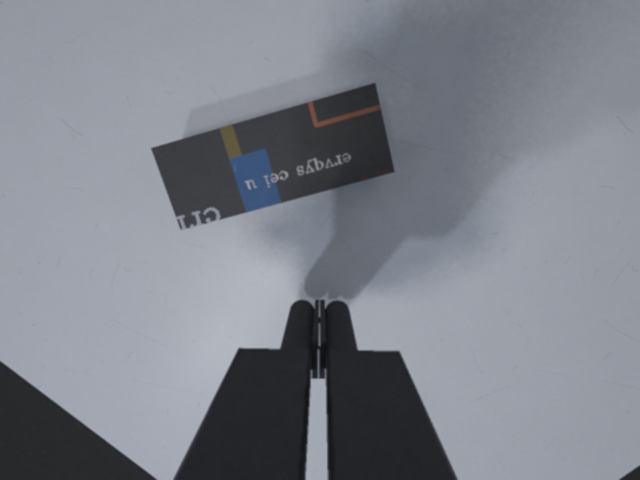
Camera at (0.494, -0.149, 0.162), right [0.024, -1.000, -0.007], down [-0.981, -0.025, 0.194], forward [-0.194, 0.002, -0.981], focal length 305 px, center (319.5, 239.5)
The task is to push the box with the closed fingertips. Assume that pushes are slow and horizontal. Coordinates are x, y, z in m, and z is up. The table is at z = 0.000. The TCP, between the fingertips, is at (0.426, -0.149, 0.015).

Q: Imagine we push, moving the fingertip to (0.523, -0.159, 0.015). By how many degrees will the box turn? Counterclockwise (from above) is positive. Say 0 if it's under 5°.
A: 38

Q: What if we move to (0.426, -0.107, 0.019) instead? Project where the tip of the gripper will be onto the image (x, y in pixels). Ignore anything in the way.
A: (235, 315)

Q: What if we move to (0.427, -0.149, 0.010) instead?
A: (319, 309)

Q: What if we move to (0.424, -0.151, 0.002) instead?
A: (322, 308)
